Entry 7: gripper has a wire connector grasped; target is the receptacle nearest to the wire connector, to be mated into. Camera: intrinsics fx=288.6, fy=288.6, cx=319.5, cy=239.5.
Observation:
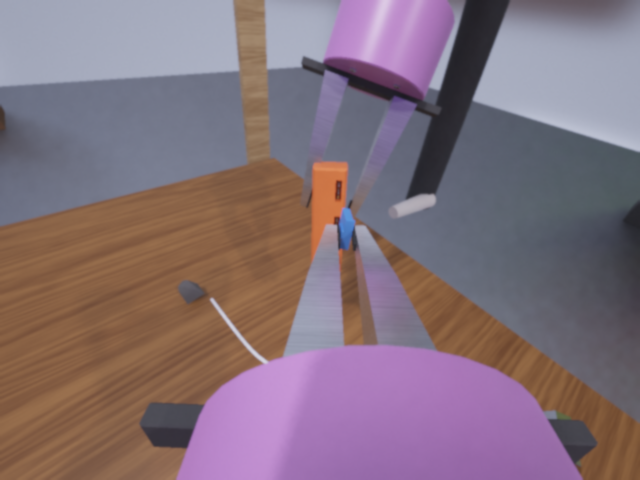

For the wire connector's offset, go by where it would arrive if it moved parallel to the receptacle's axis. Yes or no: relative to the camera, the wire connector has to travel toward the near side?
Yes

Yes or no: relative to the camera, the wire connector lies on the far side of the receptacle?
Yes

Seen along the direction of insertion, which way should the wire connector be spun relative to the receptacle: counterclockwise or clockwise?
It should be spun counterclockwise.

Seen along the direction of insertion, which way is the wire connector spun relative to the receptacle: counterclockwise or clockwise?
It's spun clockwise.

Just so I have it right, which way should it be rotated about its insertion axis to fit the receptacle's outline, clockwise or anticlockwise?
Anticlockwise

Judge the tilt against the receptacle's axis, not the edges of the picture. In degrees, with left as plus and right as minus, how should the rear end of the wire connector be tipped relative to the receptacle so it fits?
+6°

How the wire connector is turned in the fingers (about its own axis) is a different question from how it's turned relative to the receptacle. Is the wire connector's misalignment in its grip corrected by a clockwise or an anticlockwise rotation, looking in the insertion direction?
Anticlockwise

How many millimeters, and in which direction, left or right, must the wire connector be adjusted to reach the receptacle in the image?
3 mm, left

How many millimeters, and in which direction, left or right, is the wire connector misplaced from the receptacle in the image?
3 mm, right

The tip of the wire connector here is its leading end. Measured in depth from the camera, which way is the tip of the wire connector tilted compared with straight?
Toward the camera

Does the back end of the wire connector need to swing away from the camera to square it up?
No

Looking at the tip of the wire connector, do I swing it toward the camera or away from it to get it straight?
Away
